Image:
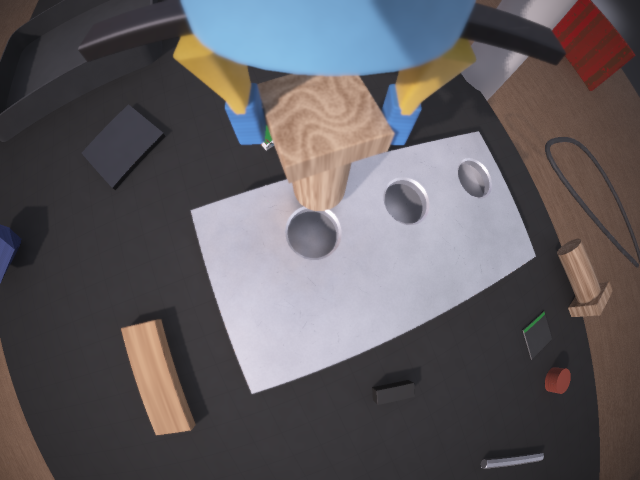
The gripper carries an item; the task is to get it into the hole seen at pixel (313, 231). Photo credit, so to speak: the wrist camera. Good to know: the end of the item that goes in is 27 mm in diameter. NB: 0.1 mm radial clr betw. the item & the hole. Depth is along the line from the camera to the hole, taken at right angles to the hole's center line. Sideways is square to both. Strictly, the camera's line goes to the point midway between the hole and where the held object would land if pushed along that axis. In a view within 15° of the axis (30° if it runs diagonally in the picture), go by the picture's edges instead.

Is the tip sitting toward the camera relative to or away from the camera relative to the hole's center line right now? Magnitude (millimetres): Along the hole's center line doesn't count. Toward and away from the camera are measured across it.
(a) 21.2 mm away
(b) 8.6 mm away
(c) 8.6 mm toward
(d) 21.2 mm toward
a
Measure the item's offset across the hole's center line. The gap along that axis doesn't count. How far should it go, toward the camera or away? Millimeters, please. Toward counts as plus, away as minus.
+21.2 mm
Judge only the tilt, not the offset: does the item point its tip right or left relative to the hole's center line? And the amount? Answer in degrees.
Right, 7.3 degrees
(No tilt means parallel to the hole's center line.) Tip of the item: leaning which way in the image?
Right
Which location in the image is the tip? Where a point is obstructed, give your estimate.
[319, 186]
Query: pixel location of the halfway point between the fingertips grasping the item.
[322, 131]
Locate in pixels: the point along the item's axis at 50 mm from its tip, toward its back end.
[320, 132]
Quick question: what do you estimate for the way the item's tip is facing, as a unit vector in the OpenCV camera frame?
[0.00, 0.26, 0.97]
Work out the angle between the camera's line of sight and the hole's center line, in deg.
15.9 degrees
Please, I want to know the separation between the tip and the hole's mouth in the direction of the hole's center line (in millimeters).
8.9 mm
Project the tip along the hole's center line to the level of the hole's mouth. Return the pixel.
[317, 192]
